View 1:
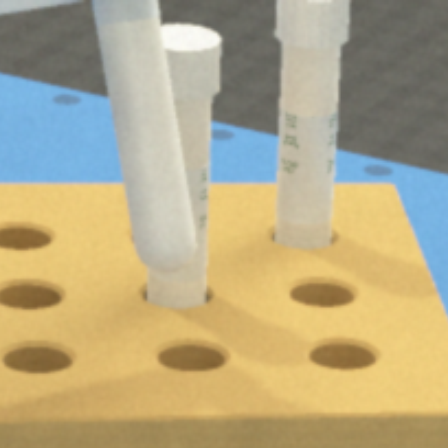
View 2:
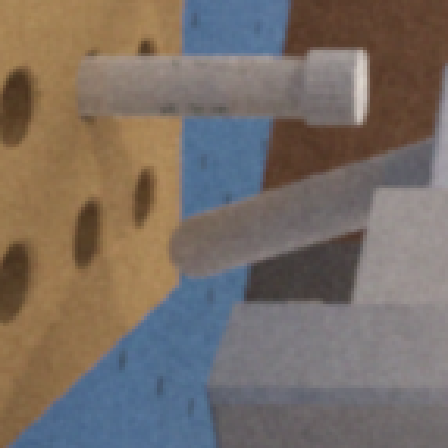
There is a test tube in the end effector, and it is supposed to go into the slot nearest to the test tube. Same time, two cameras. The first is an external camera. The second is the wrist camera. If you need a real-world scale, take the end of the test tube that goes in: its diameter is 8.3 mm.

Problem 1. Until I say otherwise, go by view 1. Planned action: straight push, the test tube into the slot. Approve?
Not yet. Swing the test tube's rear end 11° right and 18° to the near side, pivoting on its tip. Shift the test tube 3.1 mm right and 1.9 mm to the far side. Then slide it straight in.
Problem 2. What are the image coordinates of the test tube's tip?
(170, 272)
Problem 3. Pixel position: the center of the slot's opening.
(191, 355)
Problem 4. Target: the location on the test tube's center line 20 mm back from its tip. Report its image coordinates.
(145, 123)
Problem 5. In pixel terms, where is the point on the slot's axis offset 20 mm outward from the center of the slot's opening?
(195, 219)
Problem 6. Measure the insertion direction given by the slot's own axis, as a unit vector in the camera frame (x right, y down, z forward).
[-0.08, 0.87, 0.49]
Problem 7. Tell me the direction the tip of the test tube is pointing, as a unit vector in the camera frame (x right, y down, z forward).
[0.14, 0.97, 0.21]
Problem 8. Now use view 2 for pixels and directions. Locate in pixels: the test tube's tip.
(173, 254)
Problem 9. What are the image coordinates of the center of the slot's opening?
(90, 235)
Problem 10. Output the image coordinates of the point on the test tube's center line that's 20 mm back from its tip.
(304, 212)
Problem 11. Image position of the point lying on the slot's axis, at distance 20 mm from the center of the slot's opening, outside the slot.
(232, 236)
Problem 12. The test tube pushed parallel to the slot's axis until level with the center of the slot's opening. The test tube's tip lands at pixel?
(79, 253)
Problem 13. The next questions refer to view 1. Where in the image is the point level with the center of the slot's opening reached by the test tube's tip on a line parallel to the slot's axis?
(168, 360)
